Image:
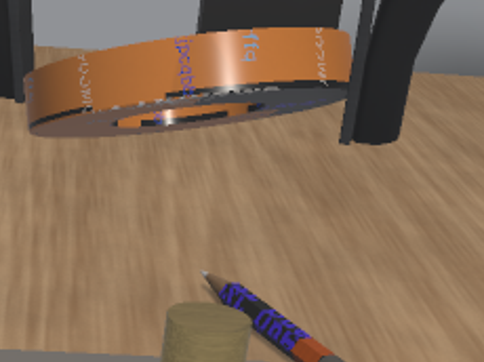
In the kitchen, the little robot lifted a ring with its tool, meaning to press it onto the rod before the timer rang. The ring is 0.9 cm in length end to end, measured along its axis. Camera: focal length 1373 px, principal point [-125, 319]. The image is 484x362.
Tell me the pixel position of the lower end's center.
[187, 115]
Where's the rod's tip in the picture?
[209, 317]
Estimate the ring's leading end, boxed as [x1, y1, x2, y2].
[29, 87, 354, 138]
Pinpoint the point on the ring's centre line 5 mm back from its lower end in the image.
[185, 86]
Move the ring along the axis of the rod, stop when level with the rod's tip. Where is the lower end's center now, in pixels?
[162, 303]
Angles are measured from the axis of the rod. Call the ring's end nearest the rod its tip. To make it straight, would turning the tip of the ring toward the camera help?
No
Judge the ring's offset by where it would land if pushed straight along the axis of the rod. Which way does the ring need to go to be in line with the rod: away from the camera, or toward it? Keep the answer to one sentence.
It needs to go toward the camera.
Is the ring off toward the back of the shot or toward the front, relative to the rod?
Toward the back
